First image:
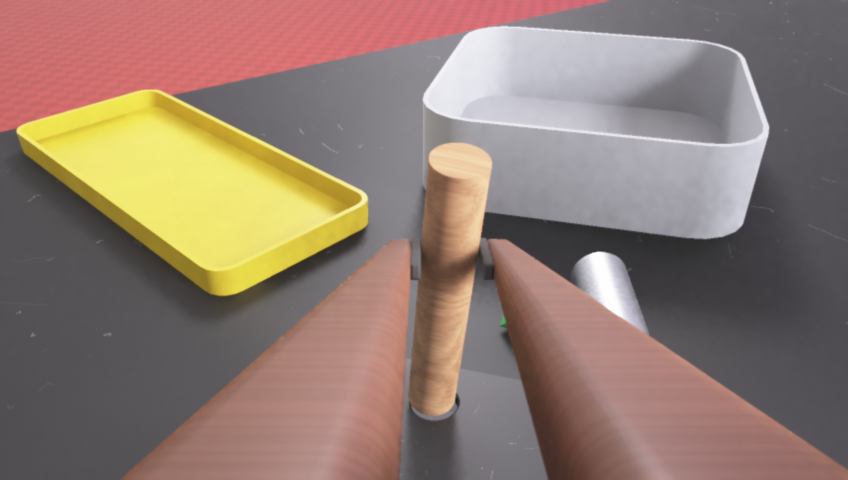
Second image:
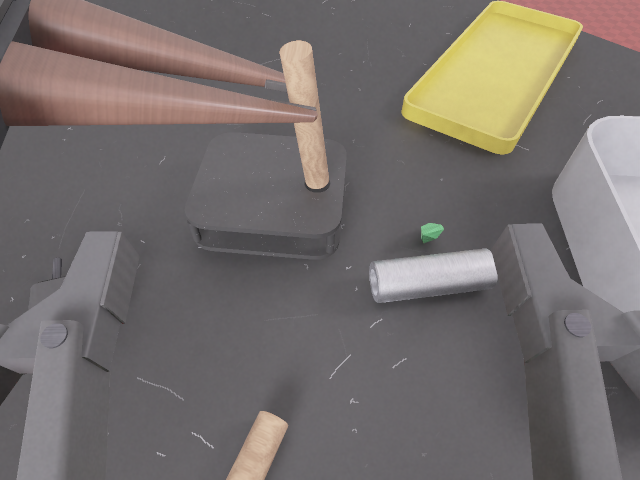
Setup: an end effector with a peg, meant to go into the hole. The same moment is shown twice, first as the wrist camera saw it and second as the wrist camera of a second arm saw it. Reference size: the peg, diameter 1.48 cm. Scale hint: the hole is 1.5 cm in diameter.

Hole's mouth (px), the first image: (434, 401)
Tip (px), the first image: (431, 396)
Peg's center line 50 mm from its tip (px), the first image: (445, 281)
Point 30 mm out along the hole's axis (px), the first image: (435, 327)
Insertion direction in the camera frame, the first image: [0.00, 0.84, 0.54]
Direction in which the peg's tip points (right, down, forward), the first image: [-0.07, 0.76, 0.65]
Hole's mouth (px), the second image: (317, 183)
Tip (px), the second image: (317, 179)
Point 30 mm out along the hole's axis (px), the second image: (317, 145)
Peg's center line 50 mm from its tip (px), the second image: (306, 117)
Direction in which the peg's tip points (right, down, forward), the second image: [0.10, 0.54, 0.84]
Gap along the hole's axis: 2 mm
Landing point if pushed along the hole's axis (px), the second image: (317, 182)
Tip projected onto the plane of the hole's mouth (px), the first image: (431, 401)
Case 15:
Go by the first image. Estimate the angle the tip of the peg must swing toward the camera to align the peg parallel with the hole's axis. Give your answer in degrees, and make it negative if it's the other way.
+8
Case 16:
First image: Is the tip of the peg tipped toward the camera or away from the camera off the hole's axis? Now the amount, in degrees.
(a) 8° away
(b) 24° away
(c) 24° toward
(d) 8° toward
a
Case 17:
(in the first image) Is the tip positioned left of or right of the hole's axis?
Left
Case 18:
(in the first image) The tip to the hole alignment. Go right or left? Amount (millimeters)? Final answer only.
Right, 1 mm
